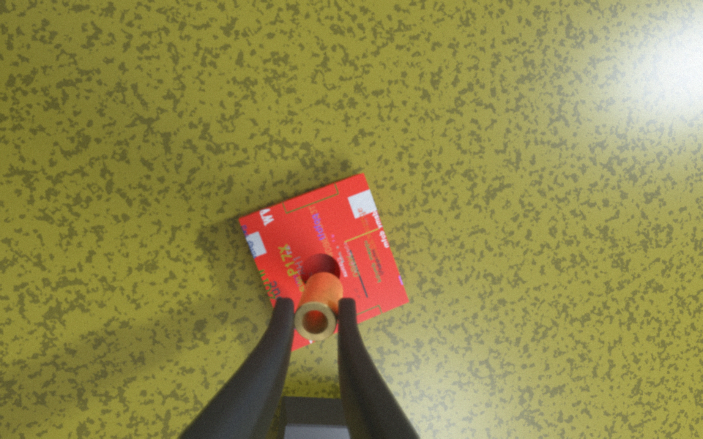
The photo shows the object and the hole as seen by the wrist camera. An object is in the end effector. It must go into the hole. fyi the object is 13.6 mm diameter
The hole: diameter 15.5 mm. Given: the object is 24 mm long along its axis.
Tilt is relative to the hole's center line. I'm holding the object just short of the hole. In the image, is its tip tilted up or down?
Up

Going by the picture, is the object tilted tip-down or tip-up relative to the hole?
tip-up

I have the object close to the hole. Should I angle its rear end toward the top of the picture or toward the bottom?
Top

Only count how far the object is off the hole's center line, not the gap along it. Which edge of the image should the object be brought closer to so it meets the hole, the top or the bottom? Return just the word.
top

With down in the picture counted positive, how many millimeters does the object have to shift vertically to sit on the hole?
-4 mm

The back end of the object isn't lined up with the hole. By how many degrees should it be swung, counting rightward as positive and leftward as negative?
+14.6°

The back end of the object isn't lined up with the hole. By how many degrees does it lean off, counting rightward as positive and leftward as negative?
-14.6°
